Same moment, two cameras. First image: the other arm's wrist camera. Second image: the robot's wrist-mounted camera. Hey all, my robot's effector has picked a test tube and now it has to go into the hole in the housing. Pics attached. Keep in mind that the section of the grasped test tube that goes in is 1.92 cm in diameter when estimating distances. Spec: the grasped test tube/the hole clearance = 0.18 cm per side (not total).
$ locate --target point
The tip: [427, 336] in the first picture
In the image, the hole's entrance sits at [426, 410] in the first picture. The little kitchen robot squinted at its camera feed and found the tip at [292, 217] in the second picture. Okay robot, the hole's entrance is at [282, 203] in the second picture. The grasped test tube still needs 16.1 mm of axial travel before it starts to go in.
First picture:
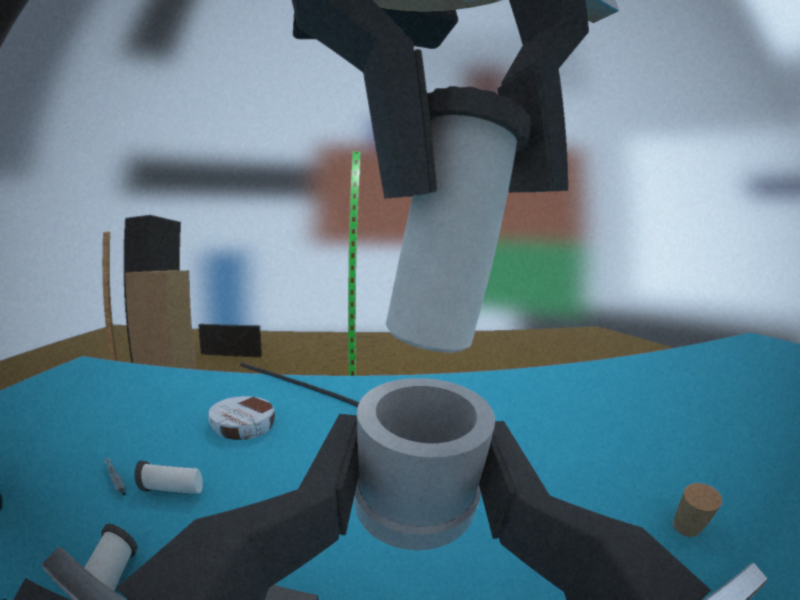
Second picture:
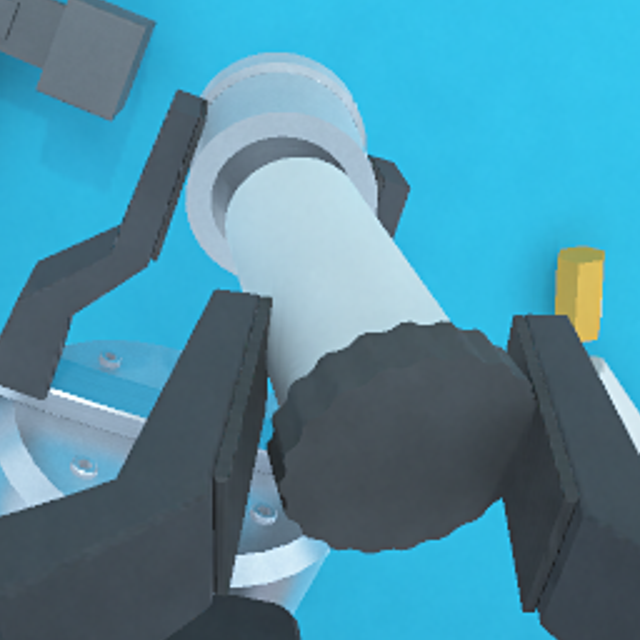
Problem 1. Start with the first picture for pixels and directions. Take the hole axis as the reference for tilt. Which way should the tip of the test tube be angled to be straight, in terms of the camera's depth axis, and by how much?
Away from the camera, 3°
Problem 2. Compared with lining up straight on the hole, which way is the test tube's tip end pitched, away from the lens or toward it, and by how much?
Toward the lens, 3°
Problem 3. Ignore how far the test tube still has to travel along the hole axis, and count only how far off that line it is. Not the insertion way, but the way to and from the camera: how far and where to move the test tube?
5.0 mm closer to the camera
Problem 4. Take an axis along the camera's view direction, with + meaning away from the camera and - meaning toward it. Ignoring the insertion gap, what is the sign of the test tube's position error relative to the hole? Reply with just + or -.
+
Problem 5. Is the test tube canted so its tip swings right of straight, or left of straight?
Left
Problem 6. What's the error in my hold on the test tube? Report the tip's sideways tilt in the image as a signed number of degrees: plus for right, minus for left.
-8°
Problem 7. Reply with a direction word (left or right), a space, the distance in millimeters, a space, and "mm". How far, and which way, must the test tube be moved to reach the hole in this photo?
right 1.4 mm
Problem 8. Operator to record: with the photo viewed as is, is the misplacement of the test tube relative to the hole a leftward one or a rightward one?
Leftward
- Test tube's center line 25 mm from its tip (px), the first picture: [454, 222]
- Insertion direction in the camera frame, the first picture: [-0.05, 0.97, 0.25]
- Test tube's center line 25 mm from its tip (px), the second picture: [340, 314]
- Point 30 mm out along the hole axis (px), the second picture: [291, 302]
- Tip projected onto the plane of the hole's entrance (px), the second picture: [287, 173]
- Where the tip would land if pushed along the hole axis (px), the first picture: [422, 398]
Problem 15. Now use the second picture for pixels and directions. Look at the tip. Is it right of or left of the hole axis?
Right
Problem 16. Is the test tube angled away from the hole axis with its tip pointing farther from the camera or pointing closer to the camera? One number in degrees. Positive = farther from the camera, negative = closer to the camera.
-1
